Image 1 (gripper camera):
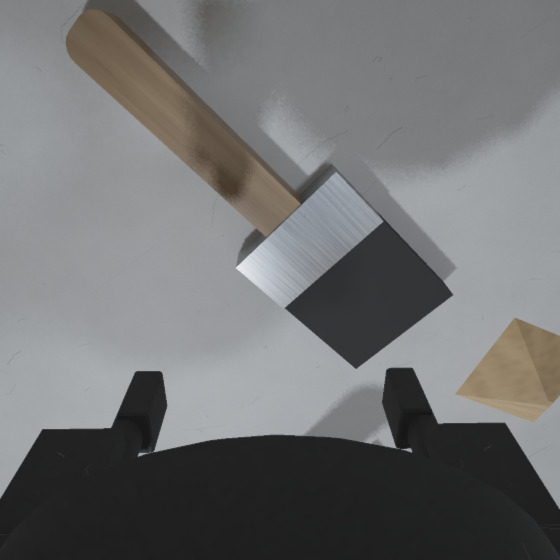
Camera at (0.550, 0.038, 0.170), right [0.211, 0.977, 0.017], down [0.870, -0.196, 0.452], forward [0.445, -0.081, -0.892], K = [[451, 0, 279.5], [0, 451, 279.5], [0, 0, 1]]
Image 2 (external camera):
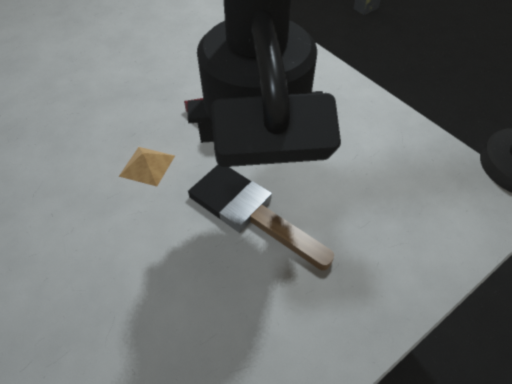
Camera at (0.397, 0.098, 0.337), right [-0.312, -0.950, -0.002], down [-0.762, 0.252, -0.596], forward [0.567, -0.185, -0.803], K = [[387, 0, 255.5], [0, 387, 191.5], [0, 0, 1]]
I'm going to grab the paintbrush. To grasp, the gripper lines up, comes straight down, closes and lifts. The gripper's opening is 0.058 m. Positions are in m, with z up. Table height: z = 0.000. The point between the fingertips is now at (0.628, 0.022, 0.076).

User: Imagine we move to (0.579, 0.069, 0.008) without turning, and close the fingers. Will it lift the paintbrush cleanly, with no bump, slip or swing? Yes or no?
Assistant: No

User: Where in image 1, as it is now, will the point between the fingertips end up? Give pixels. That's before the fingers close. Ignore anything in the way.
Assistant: (375, 124)
